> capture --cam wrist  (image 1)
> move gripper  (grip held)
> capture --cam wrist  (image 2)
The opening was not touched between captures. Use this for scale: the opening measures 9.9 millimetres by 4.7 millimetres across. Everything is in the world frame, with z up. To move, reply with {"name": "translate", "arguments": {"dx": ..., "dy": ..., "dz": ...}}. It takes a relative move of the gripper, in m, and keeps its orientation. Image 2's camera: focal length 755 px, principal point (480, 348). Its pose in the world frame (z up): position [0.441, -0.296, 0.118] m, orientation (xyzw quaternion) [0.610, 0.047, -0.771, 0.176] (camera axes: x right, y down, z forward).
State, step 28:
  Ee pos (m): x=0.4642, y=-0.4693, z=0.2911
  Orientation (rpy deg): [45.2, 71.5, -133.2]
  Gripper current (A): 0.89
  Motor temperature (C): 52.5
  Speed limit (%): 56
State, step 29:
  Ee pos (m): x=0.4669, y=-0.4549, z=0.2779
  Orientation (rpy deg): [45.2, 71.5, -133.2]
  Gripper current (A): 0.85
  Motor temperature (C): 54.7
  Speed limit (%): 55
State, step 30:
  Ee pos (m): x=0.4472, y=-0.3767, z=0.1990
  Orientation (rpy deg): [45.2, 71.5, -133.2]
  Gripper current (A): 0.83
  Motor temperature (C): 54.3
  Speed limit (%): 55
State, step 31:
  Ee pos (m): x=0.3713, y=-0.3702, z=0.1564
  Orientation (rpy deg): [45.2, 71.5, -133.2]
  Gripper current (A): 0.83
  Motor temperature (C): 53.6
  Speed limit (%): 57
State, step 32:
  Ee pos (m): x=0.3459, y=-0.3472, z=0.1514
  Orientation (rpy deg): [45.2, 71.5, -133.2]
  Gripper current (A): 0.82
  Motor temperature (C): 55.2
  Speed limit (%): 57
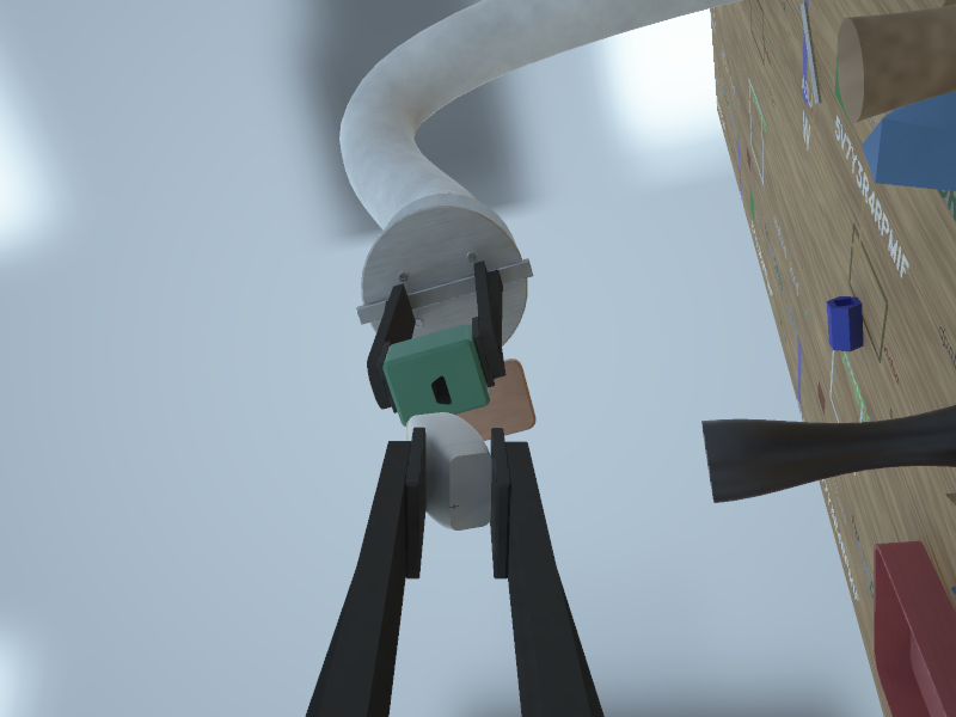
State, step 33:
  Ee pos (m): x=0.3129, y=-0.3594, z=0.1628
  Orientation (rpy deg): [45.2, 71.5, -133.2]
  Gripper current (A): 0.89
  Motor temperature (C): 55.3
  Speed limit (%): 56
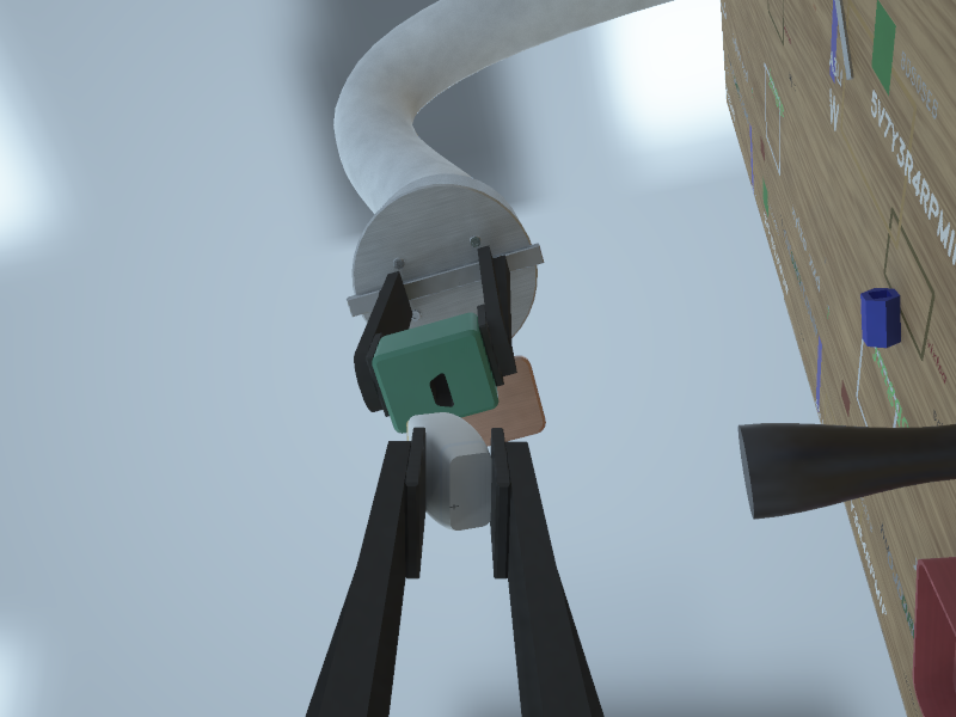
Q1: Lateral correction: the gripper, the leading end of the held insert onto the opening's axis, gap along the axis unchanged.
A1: {"name": "translate", "arguments": {"dx": -0.0012, "dy": -0.0012, "dz": -0.0051}}
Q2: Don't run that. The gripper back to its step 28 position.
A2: {"name": "translate", "arguments": {"dx": 0.1513, "dy": -0.1099, "dz": 0.1283}}
